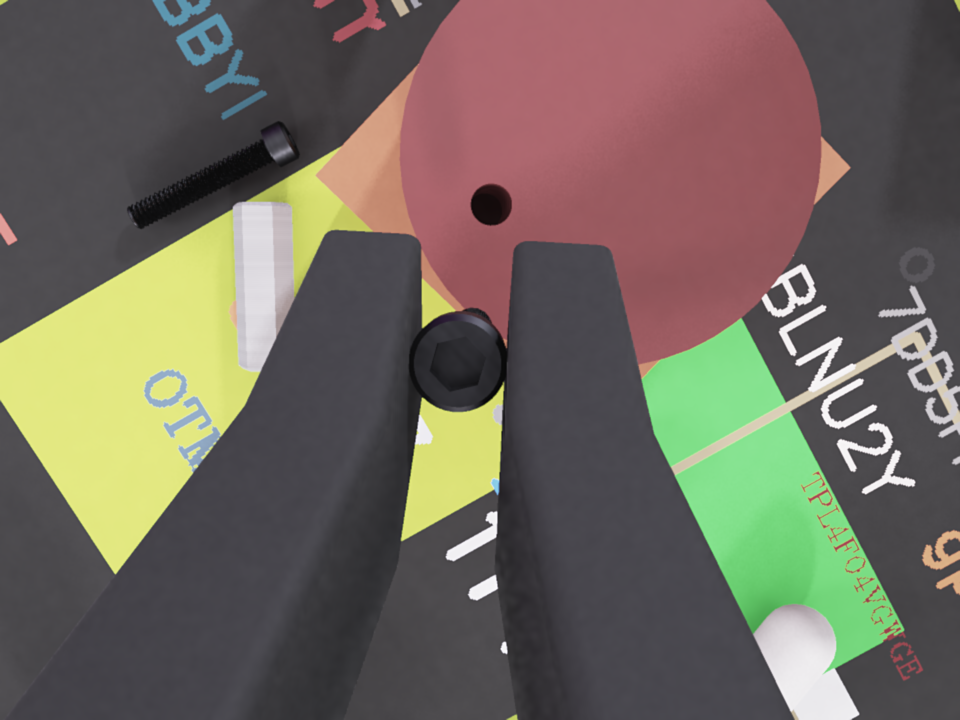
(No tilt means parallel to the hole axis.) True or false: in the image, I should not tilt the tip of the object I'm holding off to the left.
False
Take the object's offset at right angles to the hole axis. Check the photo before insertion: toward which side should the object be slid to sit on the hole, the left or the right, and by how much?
The right, 3 mm
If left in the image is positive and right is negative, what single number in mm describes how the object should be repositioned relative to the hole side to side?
-3 mm
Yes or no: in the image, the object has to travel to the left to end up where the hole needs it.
No
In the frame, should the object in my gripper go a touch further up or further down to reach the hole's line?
up
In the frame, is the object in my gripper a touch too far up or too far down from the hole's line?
down
